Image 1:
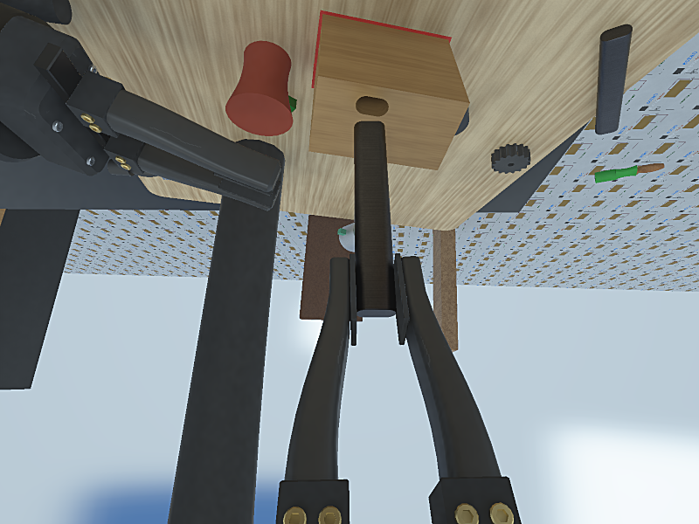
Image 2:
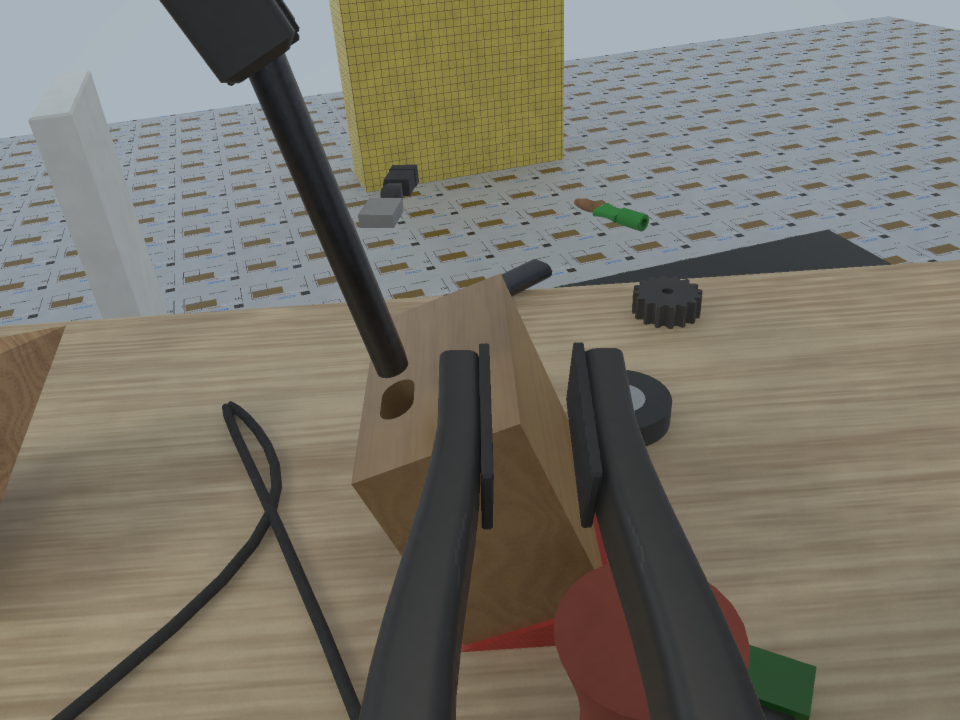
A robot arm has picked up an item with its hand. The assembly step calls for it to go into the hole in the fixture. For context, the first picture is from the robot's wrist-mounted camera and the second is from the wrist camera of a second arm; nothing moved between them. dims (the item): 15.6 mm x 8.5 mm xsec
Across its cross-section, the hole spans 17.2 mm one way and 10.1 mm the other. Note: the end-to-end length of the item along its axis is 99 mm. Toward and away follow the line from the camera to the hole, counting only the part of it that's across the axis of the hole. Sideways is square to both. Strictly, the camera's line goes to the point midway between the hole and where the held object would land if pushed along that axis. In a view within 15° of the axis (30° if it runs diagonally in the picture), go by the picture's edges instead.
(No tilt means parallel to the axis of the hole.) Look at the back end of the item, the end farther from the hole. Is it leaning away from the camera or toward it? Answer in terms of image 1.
Away

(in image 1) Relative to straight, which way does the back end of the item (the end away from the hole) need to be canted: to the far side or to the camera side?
Camera side

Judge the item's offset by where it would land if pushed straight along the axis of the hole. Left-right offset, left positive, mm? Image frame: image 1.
2.1 mm

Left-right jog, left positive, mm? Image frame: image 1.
-2.1 mm

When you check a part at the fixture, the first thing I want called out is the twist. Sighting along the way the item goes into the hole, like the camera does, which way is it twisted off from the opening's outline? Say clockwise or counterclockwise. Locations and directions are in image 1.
counterclockwise

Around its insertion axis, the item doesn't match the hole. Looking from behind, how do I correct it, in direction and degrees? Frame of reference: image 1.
Clockwise by 11.4°

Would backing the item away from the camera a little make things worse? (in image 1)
Yes

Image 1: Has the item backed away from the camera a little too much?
Yes
